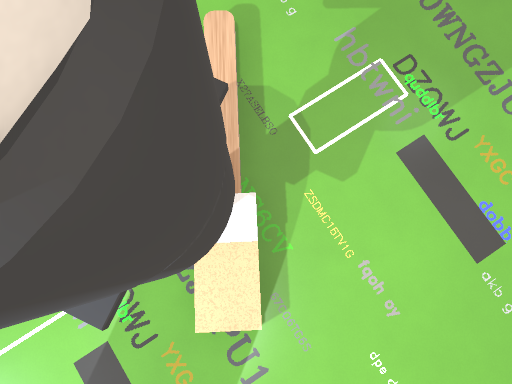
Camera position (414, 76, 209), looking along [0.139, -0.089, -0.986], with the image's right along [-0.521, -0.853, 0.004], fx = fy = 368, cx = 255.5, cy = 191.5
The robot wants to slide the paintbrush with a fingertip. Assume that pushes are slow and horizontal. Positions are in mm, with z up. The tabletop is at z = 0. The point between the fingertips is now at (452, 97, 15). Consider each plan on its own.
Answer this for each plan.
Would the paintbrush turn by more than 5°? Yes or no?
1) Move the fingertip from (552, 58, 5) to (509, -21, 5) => Yes
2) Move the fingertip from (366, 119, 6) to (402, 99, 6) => No
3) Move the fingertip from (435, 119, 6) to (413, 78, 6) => Yes
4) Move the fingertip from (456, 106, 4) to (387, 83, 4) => Yes
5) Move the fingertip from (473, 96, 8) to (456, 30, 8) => Yes
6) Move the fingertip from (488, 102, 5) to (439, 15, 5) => Yes
